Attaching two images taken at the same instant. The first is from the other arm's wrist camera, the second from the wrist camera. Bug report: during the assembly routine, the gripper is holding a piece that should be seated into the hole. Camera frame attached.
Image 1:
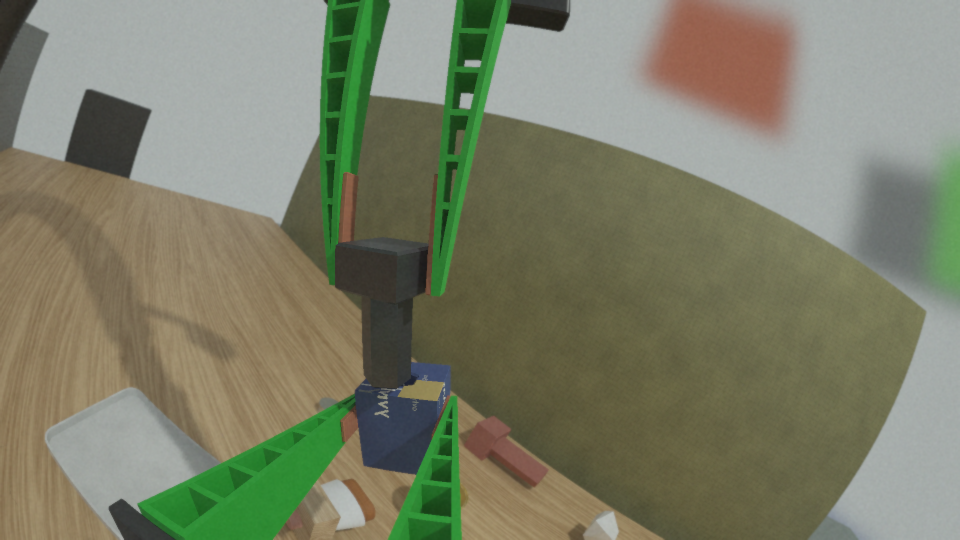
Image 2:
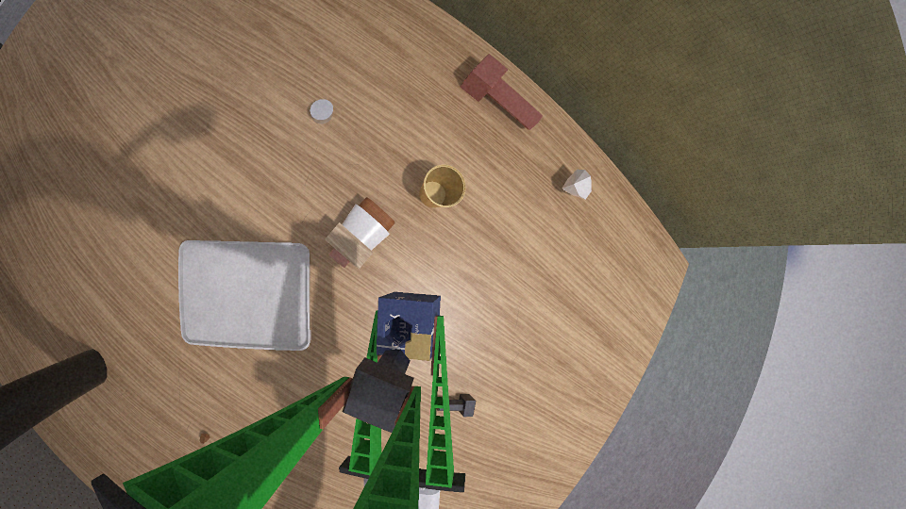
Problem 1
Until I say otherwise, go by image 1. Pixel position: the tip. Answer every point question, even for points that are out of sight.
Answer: (387,379)
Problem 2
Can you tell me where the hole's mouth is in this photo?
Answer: (396,377)
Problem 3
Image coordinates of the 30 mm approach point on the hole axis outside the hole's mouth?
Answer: (395,313)
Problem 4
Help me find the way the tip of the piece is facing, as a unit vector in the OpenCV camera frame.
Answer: [-0.09, 0.97, 0.21]
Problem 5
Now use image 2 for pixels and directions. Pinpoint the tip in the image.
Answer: (395,361)
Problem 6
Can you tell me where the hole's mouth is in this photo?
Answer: (397,331)
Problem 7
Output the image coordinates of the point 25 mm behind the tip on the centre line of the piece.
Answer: (386,378)
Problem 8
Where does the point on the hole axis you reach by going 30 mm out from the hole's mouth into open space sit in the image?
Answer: (384,342)
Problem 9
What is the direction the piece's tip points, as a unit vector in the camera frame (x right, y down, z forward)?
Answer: [0.02, -0.08, 1.00]
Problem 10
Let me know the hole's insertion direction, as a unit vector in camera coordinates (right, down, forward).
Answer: [0.07, 0.01, 1.00]
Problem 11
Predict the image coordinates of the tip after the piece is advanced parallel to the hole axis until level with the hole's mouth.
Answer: (398,358)
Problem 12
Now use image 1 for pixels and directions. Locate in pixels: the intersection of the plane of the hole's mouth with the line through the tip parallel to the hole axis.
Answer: (388,395)
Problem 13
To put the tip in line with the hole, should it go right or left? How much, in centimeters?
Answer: 0.4 cm right
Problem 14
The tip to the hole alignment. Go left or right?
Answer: right
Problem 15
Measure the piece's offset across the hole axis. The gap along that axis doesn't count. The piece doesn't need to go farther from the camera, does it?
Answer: Yes, it does.
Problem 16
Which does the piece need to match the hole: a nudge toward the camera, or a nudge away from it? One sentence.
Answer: It needs a nudge away from the camera.
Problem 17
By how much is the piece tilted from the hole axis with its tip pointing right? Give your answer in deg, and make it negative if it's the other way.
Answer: -1.3
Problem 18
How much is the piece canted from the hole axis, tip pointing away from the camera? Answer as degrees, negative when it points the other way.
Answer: 5.7
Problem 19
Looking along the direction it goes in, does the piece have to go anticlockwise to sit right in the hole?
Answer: Yes
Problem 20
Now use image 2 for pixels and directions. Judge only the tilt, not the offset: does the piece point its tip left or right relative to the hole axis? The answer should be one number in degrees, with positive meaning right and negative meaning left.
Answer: -2.7
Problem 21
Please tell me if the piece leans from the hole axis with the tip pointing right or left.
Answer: left
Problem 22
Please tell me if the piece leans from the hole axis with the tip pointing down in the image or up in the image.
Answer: up
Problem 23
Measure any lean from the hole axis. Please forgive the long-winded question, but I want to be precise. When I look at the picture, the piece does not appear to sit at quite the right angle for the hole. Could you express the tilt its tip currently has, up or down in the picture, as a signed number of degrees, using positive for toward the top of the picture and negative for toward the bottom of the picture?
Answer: +5.2°
